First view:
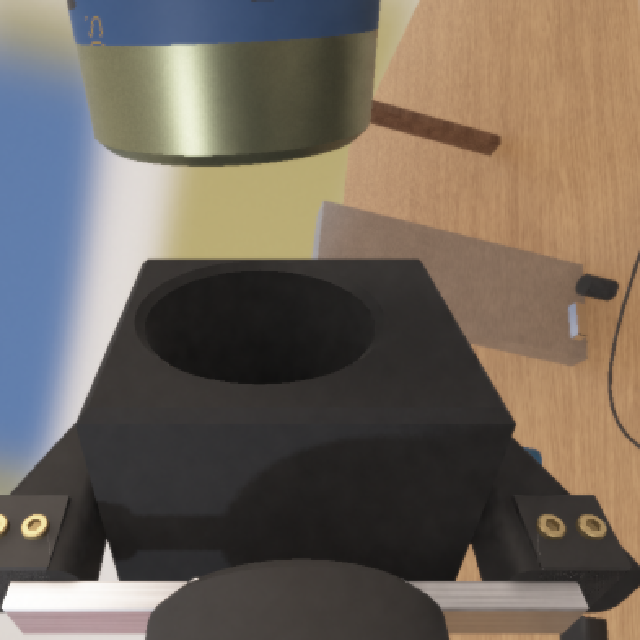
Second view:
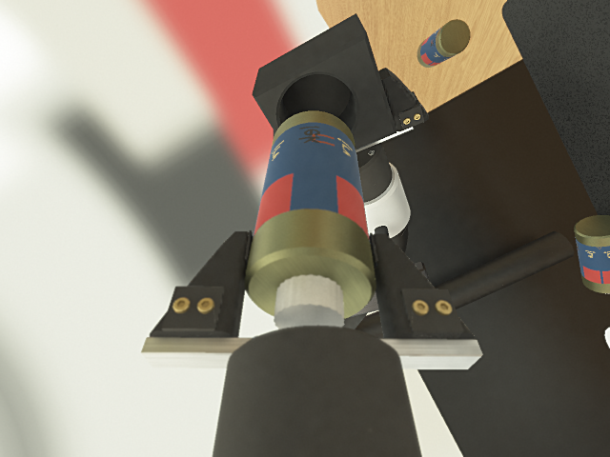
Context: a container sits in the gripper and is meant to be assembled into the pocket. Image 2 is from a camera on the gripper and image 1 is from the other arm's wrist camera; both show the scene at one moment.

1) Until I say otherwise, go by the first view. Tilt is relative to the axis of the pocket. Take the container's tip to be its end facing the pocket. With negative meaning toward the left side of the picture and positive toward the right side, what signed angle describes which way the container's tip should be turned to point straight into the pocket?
-2°

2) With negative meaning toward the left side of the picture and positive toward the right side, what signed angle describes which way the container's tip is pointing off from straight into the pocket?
+2°

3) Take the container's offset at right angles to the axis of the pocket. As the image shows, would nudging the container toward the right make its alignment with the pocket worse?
No

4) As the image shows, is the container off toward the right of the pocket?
No

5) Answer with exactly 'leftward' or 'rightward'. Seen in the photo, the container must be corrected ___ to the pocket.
rightward
